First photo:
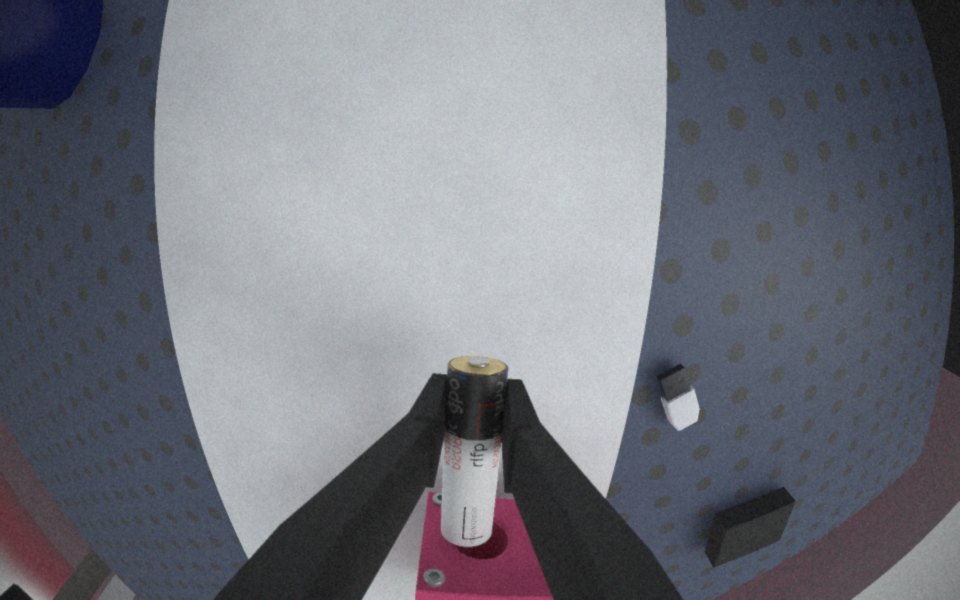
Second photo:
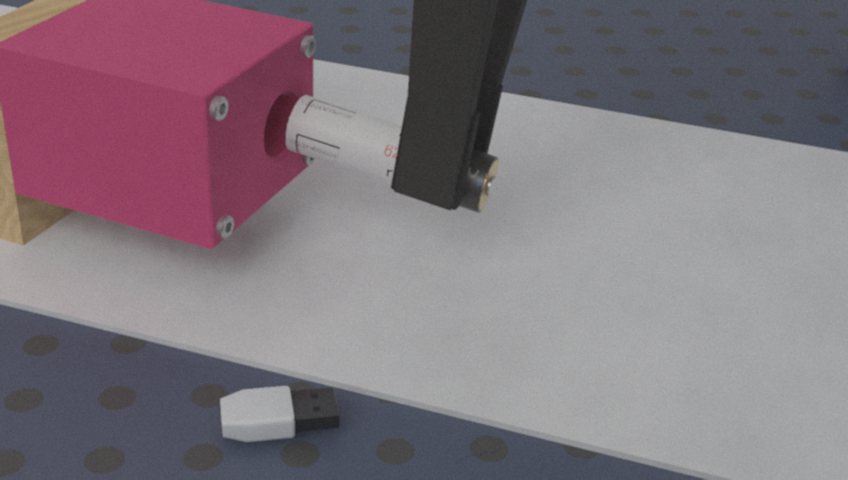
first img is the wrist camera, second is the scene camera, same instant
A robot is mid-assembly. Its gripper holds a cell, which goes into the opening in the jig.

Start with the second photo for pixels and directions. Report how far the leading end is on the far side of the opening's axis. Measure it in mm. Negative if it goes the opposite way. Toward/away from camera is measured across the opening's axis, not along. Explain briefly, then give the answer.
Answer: The second photo: leading end at (297, 122), opening at (282, 126)
The first photo: leading end at (466, 530), opening at (481, 536)
Let g be the gap along the axis, d the offset away from the second photo's camera, and s the offset downward in the second photo
s ≈ -2.5 mm
In the second photo it looks 4.4 mm out along the axis: 0.89 g + 0.45 d = 4.4
In the first photo it looks -5.8 mm across the axis (right is positive): -0.94 d + 0.33 s = -5.8
Solving: g = 2.3 mm, d = 5.3 mm
So: 5.3

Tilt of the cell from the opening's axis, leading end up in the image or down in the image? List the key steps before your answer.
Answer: Leading end at (297, 122)
50 mm back along its center line: (443, 170)
If it were straight, that would be at (441, 157)
The difference has a component of 12.6 px down in the image
At about 3.26 px/mm, that's 12.6 / 3.26 = 3.9 mm
Its tail end leans asin(3.9 / 50) = 4° that way, so its leading end points up in the image
So: up

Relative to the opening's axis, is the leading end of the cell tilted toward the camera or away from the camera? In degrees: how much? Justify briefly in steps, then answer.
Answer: Leading end at (297, 122)
50 mm back along its center line: (443, 170)
If it were straight, that would be at (441, 157)
The difference has a component of 5.9 px away from the camera
At about 1.05 px/mm, that's 5.9 / 1.05 = 5.6 mm
Its tail end leans asin(5.6 / 50) = 6° that way, so its leading end points toward the camera
So: toward, 6°

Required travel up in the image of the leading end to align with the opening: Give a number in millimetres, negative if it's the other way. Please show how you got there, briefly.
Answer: Leading end at (297, 122), opening at (282, 126)
Gap along the axis ≈ 2.2 mm
Pushed straight in, it lands at (291, 120)
Its miss has a component of 7.8 px up in the image
Scale that way ≈ 3.16 px/mm
Offset = 7.8 / 3.16 = 2.5 mm
So: -2.5
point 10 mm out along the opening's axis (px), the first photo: (485, 518)
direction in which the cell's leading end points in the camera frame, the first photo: [-0.07, 0.98, 0.17]
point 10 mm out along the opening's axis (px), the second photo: (310, 133)
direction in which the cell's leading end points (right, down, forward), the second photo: [-0.93, -0.32, 0.21]
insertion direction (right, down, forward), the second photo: [-0.91, -0.24, 0.32]
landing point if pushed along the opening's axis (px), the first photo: (465, 534)

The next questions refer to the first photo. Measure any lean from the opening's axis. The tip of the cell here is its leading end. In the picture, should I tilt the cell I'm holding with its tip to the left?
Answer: Yes

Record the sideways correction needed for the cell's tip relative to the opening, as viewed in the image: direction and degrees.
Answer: Left, 4°
